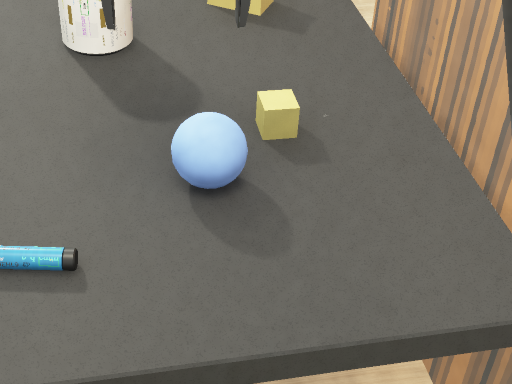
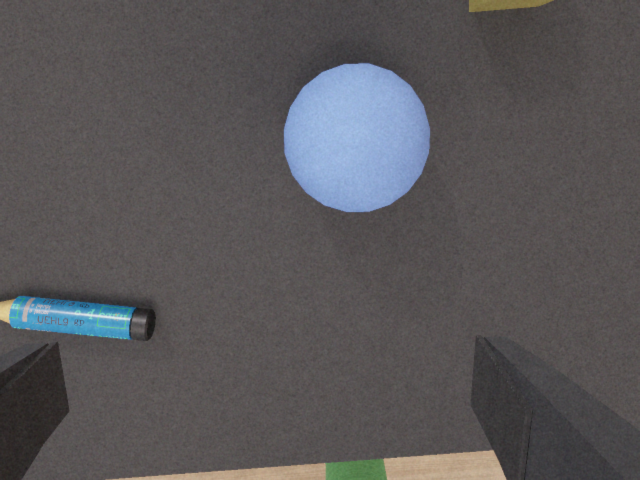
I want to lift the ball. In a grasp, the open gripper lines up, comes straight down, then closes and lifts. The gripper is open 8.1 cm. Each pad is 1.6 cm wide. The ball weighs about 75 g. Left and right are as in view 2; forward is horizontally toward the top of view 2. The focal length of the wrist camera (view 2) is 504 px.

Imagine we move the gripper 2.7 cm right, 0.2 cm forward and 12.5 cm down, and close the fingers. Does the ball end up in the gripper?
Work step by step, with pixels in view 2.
Open fingertips: (262, 220) and (448, 218)
Their height above the table: 3.7 cm
Way in: clear.
The fingers overlap it by 1.1 cm from their tips.
They meet a corner or a slope.
That's too steep for friction to hold.
Answer: No
